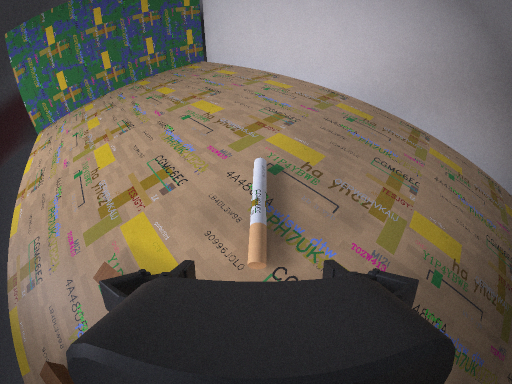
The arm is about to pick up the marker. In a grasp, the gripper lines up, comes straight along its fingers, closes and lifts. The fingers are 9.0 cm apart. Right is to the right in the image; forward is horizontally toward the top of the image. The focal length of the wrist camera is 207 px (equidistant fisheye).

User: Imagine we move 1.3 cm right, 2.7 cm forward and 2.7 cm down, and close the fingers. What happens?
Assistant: It's held firmly, and lifts cleanly.

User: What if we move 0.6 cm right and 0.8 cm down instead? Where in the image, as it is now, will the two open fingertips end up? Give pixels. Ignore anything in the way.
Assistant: (206, 275) and (327, 273)

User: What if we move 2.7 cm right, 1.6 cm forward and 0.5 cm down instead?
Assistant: (234, 255) and (349, 251)
